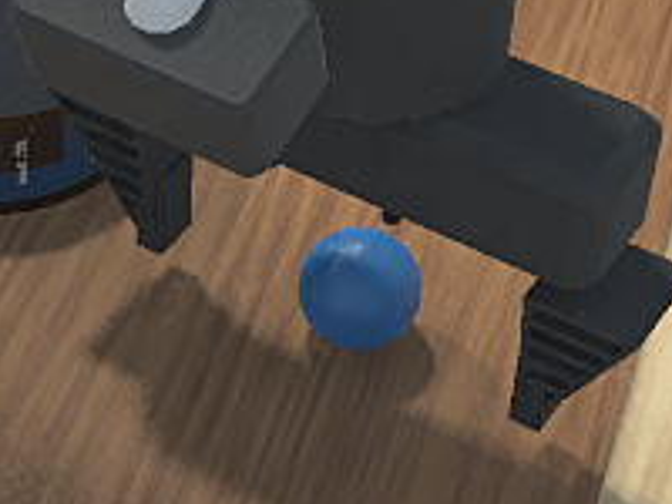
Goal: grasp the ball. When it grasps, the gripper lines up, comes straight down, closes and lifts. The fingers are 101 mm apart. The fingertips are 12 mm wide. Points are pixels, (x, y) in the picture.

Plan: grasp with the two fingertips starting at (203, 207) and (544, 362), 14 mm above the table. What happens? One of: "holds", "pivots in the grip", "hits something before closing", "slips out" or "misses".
holds
